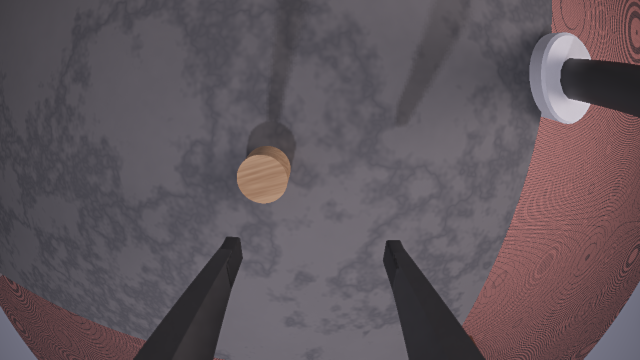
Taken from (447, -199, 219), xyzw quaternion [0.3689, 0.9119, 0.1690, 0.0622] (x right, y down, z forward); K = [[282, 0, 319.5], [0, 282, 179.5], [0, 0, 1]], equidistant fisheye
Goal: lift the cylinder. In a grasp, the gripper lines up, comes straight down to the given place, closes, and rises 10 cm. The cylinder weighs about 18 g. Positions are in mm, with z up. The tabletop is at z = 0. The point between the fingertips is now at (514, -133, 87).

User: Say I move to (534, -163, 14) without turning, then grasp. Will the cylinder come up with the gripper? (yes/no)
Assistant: yes

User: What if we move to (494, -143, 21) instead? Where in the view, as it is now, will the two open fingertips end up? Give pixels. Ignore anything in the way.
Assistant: (268, 176) and (377, 178)

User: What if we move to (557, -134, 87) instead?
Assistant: (202, 282) and (328, 290)
